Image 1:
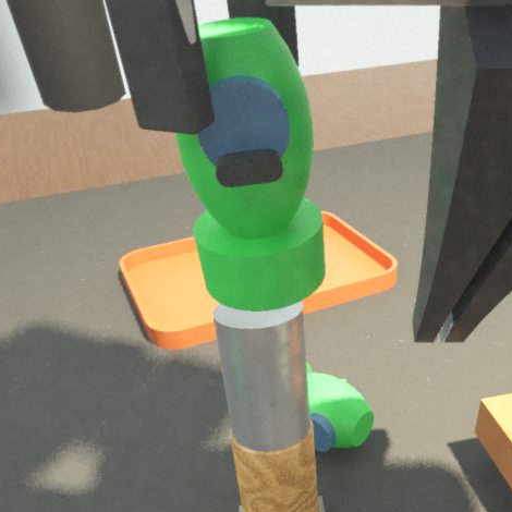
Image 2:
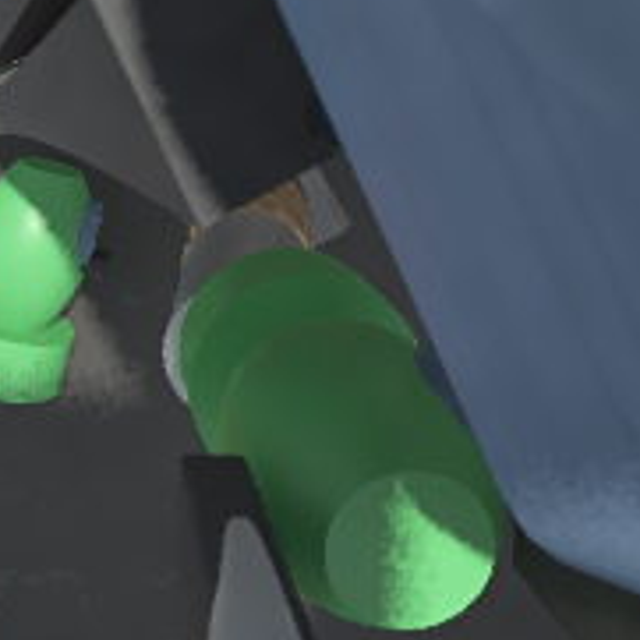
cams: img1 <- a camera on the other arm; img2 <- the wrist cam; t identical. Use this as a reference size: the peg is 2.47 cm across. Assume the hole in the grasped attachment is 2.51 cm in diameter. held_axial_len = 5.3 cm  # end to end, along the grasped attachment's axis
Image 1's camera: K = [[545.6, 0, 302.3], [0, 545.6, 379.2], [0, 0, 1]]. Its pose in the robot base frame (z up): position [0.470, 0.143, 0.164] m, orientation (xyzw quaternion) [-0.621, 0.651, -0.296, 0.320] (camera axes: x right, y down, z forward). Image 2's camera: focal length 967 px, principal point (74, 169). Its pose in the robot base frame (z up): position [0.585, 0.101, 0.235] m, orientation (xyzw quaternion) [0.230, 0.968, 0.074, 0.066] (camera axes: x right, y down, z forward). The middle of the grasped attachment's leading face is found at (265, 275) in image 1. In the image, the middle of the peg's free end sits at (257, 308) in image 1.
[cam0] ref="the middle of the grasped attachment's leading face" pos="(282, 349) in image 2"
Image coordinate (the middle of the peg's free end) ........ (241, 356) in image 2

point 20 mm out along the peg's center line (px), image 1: (249, 236)
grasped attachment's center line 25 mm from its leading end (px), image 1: (251, 177)
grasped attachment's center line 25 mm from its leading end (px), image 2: (328, 421)
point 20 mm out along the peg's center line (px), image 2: (237, 417)
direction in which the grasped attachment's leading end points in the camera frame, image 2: [0.00, -0.16, 0.99]
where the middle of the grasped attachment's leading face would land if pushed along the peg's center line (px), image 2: (281, 316)
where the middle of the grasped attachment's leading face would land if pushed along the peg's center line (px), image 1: (270, 321)
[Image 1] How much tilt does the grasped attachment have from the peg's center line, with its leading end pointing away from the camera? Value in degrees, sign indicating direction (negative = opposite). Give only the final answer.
12
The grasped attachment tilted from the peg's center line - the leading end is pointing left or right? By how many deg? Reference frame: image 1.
2° right
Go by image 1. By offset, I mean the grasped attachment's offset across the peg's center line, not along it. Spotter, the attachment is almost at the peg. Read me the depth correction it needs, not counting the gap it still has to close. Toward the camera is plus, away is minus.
-9 mm
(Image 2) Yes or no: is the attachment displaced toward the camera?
Yes
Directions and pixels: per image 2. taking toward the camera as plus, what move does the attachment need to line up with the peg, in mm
-7 mm
